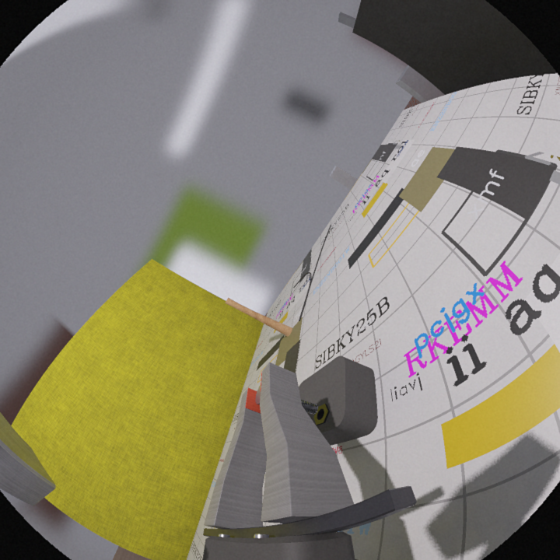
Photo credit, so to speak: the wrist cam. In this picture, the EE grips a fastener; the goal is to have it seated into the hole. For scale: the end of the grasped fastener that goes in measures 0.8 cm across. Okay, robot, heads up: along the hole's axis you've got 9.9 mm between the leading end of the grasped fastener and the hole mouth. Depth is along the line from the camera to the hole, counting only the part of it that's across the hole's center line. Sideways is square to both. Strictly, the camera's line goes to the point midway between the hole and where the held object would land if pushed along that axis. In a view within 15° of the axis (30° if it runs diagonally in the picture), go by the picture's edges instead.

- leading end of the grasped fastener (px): [314, 409]
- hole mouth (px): [320, 414]
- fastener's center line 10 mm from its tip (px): [303, 405]
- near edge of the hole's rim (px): [323, 415]
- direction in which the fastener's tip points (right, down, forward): [0.85, 0.49, 0.16]
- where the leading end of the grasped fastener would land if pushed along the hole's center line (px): [325, 412]

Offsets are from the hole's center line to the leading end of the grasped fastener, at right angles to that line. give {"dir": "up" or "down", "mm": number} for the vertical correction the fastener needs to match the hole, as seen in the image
{"dir": "down", "mm": 2.3}

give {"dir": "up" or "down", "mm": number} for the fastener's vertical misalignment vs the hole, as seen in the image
{"dir": "up", "mm": 2.3}

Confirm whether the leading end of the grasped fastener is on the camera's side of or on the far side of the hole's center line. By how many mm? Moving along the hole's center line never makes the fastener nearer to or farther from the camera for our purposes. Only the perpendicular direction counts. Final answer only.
camera's side, 6.3 mm

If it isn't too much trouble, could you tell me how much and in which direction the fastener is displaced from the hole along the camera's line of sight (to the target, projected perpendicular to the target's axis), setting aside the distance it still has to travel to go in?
6.3 mm toward the camera

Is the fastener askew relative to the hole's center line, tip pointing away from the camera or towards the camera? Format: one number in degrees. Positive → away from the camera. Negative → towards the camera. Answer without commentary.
3
